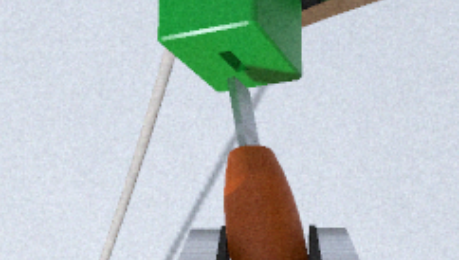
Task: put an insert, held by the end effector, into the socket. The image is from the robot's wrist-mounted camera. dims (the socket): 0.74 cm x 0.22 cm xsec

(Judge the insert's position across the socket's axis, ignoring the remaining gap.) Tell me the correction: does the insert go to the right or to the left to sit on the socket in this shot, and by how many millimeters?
To the left, 1 millimeter
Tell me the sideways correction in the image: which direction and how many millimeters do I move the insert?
Left, 1 mm
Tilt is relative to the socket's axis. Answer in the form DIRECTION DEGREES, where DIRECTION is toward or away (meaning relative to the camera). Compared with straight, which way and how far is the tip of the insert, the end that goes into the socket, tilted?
away 3
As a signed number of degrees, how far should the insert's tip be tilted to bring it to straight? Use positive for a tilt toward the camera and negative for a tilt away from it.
+3°
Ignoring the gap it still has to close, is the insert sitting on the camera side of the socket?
No
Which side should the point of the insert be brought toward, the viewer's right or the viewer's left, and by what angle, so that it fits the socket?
The viewer's right, 9°
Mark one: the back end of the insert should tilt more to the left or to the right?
left
